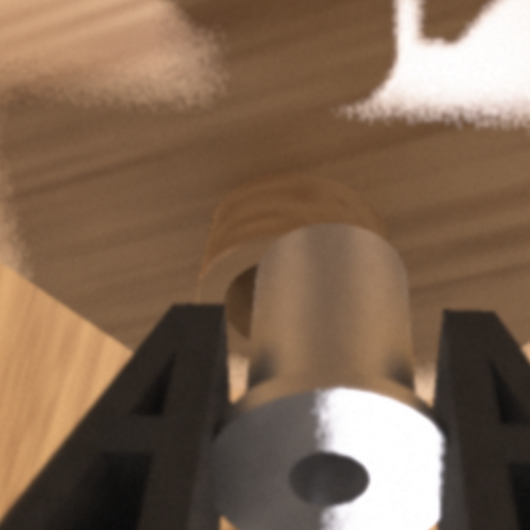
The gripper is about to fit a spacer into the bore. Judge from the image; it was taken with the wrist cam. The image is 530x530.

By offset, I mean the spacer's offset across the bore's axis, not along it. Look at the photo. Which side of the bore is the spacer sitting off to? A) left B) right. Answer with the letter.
B

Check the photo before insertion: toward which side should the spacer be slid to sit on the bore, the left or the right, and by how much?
The left, 3.7 mm

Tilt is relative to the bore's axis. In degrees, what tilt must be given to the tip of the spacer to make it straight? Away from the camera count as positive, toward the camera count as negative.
-5°

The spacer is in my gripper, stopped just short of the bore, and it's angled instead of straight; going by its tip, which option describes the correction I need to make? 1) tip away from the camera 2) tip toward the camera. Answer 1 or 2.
2

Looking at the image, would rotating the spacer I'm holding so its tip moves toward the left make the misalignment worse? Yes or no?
Yes

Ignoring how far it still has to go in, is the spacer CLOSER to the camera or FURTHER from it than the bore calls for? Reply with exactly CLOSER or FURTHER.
CLOSER
